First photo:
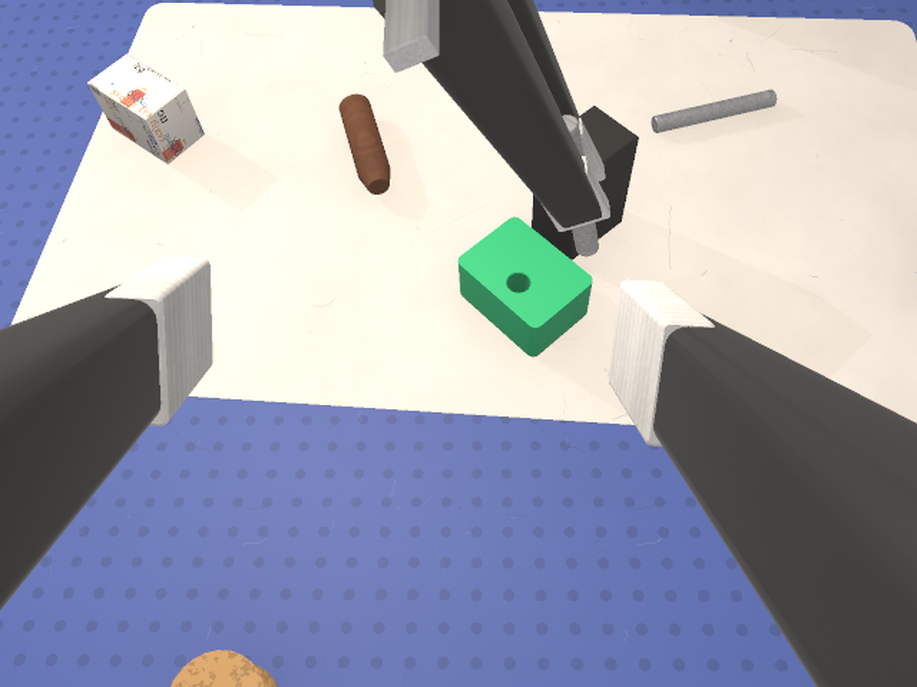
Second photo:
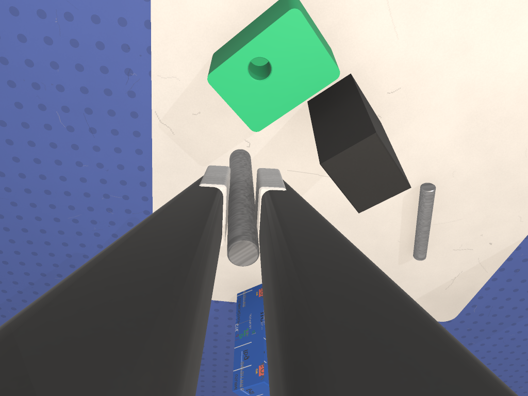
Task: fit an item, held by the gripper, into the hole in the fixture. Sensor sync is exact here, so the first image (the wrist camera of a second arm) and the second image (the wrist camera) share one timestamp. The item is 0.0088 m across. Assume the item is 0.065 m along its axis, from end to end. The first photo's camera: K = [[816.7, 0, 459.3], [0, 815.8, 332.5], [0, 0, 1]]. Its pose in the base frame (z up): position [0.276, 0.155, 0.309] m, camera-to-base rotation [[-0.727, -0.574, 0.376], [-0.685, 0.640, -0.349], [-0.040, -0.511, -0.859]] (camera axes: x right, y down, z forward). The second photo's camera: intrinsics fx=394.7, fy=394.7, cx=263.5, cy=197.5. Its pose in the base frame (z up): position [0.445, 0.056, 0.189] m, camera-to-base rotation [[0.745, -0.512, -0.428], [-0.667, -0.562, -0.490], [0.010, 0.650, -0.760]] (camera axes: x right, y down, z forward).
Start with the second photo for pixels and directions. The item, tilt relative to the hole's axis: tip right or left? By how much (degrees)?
Left, 3°
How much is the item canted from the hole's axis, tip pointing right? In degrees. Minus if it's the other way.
-3
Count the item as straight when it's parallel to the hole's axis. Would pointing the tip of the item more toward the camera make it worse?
No
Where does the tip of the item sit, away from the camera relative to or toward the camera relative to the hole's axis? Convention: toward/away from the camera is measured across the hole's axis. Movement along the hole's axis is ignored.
Away
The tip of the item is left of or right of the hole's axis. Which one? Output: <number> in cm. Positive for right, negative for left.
-0.69
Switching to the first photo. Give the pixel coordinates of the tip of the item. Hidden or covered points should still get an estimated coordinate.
(587, 248)
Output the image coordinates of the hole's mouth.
(518, 282)
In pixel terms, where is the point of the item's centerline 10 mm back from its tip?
(584, 231)
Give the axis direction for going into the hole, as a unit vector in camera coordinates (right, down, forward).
[0.04, 0.51, 0.86]
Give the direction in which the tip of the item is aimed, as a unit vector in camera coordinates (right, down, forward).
[0.24, 0.53, 0.81]
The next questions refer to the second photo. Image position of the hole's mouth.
(259, 69)
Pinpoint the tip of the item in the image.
(240, 158)
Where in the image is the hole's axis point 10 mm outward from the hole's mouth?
(259, 79)
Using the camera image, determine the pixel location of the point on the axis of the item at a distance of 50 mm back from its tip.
(242, 225)
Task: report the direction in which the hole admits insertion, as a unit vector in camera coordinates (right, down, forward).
[-0.01, -0.65, 0.76]
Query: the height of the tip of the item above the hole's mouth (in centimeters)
3.10 cm
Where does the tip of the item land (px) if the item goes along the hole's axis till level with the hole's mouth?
(242, 120)
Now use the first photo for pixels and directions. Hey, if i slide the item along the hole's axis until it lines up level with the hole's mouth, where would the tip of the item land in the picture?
(580, 293)
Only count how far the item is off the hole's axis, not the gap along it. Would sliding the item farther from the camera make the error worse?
No
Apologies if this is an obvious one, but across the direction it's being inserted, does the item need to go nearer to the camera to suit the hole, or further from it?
further
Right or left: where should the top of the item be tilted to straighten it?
right
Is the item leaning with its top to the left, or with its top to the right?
Top to the left
